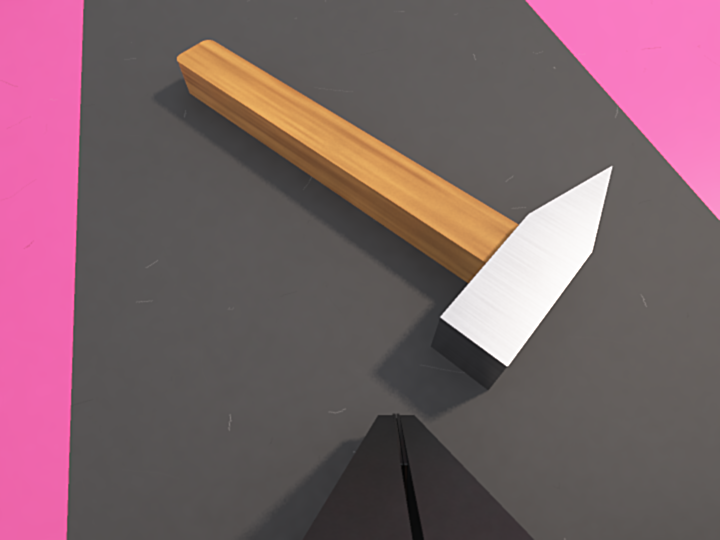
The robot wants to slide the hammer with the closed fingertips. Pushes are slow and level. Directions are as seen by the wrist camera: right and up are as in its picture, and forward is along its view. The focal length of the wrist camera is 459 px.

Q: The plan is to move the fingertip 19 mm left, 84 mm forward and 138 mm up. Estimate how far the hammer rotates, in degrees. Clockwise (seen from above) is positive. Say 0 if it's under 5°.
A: 23

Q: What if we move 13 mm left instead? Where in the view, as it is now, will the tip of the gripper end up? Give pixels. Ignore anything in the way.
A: (357, 438)

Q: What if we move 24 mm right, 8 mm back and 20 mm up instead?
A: (474, 383)

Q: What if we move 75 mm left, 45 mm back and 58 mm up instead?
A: (78, 255)

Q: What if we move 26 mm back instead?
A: (403, 474)
